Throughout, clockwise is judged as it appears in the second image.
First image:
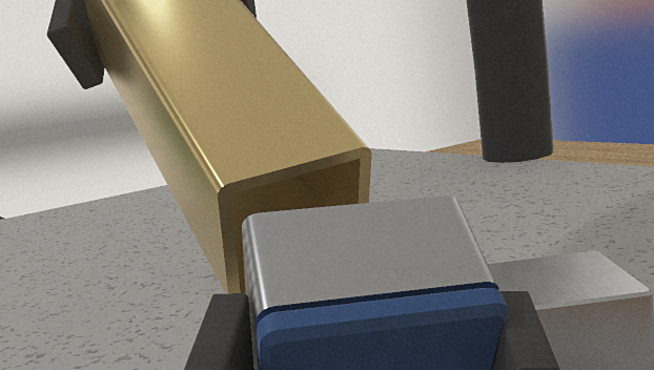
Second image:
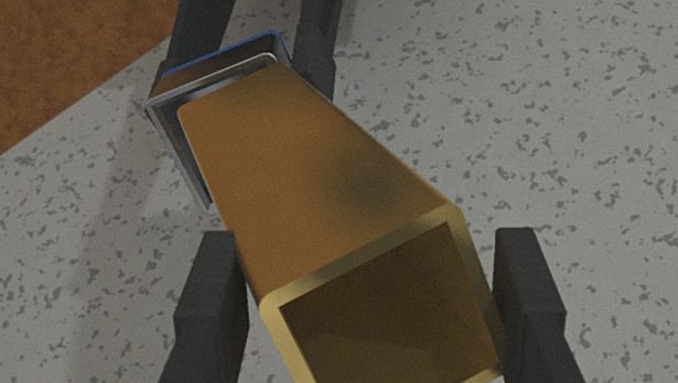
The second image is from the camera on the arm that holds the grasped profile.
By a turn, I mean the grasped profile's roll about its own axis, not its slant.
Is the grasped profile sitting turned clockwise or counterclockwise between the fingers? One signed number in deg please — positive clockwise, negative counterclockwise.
-21
